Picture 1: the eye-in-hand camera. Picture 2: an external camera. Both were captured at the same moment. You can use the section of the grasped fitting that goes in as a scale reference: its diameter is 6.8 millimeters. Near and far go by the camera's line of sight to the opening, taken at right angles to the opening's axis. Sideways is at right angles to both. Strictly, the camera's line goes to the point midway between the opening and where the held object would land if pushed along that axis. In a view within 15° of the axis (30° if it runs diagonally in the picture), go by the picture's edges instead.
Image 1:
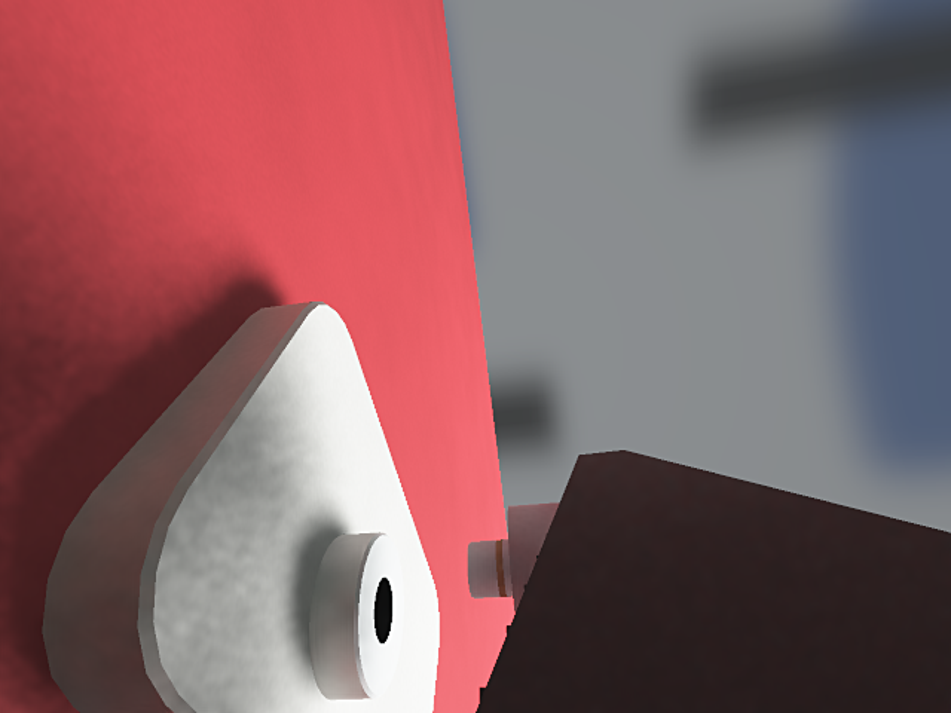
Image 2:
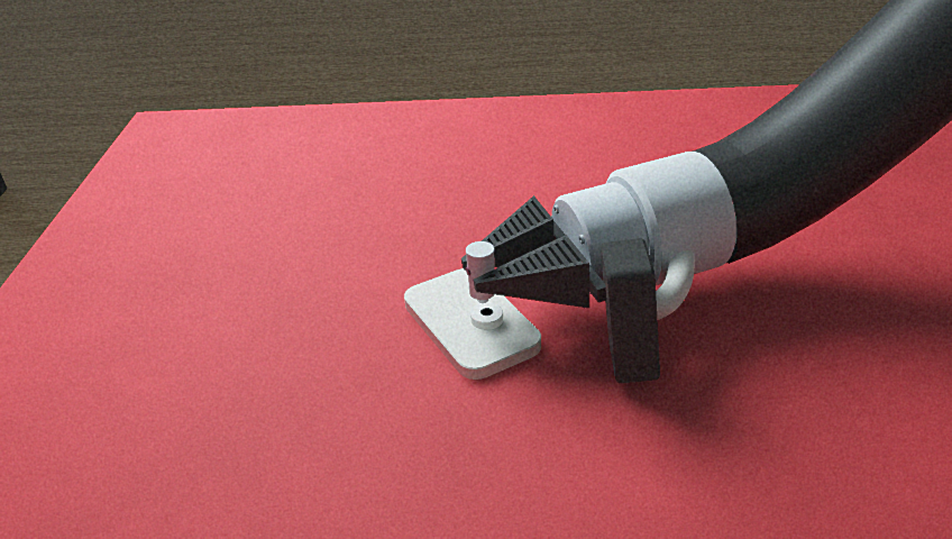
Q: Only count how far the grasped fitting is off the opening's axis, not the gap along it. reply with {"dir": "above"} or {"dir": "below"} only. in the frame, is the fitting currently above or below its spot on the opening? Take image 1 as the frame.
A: {"dir": "above"}

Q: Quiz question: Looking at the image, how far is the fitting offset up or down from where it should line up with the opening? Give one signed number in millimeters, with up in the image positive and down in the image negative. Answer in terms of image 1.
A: +4.1 mm

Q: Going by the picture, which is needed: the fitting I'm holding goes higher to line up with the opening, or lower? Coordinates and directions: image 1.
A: lower
